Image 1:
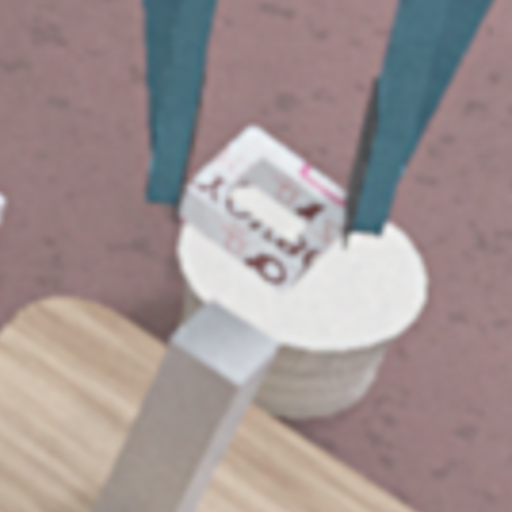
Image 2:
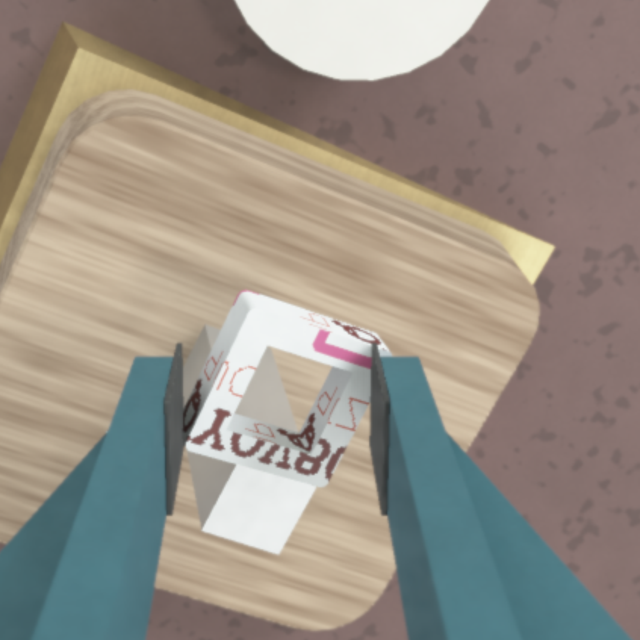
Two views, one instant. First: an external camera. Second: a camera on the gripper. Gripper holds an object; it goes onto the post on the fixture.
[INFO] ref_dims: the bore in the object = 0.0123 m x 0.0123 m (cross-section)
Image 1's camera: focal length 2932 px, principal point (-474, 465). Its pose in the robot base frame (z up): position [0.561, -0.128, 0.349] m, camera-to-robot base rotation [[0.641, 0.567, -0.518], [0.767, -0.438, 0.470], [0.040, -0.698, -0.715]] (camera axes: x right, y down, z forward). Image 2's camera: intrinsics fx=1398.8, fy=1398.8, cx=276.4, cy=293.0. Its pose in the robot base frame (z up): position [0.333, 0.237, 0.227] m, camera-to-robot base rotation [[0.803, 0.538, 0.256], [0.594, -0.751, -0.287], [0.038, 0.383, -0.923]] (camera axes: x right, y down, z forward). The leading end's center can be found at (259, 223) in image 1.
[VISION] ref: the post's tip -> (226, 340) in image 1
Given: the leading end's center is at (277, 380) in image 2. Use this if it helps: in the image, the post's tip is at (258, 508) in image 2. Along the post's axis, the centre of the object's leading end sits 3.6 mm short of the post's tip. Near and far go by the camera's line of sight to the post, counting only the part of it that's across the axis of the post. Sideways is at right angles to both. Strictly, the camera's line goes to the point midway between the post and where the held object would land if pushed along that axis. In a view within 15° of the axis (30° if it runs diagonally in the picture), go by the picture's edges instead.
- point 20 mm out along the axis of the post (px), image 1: (272, 245)
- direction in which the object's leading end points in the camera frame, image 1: [-0.25, 0.61, 0.75]
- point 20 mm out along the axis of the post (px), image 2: (282, 599)
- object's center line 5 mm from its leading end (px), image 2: (288, 398)
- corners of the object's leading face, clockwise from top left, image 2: (240, 286), (380, 334), (312, 466), (174, 426)
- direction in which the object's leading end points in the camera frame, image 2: [-0.26, -0.41, 0.88]
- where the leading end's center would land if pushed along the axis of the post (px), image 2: (273, 366)
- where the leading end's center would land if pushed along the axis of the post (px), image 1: (251, 240)
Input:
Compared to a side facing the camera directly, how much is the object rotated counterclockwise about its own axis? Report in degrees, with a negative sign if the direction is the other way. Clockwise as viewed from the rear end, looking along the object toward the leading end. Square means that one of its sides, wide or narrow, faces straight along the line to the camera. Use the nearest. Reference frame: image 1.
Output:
-8
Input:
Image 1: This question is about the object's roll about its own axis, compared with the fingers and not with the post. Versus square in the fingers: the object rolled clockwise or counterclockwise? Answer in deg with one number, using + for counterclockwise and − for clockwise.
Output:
-26
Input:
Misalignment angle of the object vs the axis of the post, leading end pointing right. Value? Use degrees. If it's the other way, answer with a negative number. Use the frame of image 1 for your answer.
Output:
-6
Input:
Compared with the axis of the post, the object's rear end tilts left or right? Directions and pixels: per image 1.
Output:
right
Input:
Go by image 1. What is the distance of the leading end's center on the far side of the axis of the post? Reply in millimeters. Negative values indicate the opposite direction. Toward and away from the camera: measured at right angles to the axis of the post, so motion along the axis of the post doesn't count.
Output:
22.0
